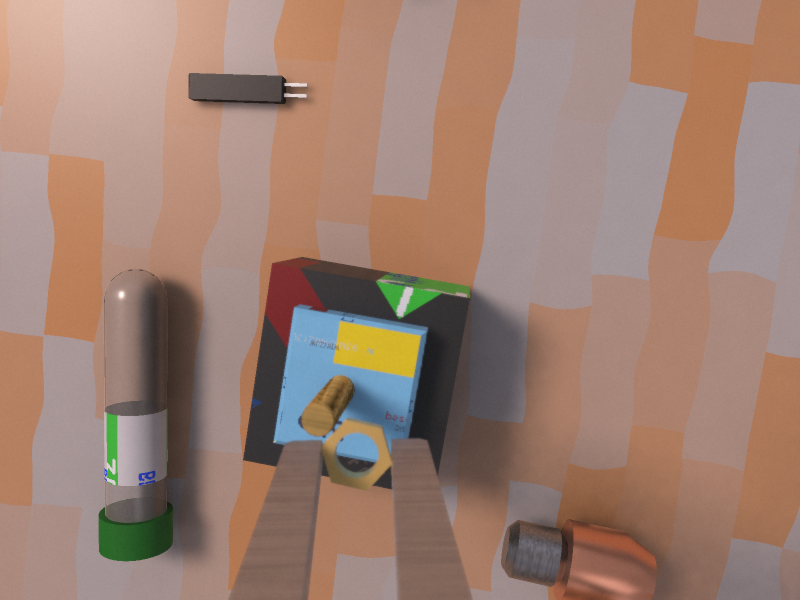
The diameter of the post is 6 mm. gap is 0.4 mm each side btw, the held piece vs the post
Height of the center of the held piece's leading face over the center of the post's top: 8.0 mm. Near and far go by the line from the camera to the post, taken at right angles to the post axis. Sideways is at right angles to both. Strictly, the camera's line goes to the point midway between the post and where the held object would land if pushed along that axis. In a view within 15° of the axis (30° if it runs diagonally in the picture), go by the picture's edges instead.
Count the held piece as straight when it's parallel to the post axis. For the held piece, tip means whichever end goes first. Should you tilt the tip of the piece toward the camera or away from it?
toward
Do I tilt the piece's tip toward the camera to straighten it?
Yes.
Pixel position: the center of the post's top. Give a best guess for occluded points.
[317, 420]
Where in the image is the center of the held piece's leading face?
[357, 450]
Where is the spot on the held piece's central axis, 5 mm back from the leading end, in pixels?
[356, 455]
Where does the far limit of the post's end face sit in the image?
[309, 434]
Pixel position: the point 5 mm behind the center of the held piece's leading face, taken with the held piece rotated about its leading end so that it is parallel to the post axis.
[353, 461]
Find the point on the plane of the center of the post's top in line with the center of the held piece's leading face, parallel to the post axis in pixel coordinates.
[364, 436]
